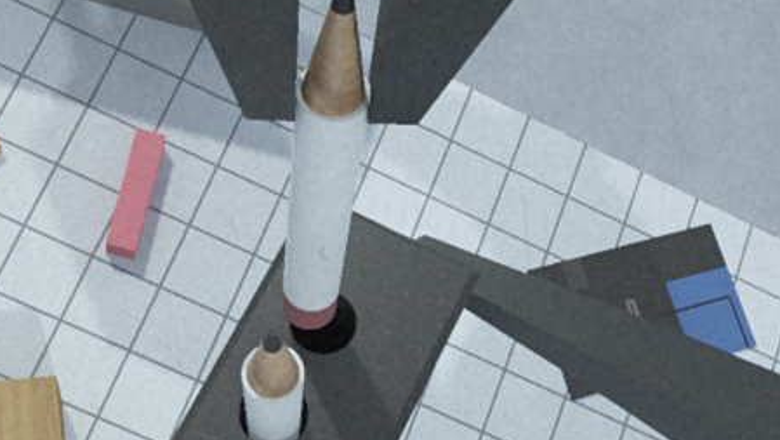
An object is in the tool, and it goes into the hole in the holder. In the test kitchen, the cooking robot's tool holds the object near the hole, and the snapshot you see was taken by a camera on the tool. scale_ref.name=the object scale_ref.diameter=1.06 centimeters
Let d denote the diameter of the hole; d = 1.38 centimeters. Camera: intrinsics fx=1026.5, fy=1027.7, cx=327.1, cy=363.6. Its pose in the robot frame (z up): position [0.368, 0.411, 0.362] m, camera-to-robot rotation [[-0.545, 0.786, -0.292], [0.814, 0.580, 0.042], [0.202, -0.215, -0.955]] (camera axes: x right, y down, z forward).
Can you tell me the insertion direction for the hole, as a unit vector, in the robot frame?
[-0.03, 0.16, -0.99]

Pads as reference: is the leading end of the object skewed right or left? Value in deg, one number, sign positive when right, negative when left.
-1

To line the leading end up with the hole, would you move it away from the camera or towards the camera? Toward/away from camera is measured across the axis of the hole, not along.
towards

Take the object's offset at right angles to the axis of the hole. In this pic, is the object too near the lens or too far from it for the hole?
Too far

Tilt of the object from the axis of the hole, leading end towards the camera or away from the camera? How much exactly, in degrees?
towards, 8°

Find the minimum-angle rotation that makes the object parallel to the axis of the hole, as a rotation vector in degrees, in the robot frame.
[-3, 7, 1]

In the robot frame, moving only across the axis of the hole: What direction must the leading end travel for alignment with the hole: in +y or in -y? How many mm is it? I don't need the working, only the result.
+y, 3.3 mm
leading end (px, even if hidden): (308,307)
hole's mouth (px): (323,321)
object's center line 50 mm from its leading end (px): (325,159)
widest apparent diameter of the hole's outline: 68 px
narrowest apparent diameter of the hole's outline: 64 px
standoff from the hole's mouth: 4.7 mm
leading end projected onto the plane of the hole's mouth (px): (308,314)
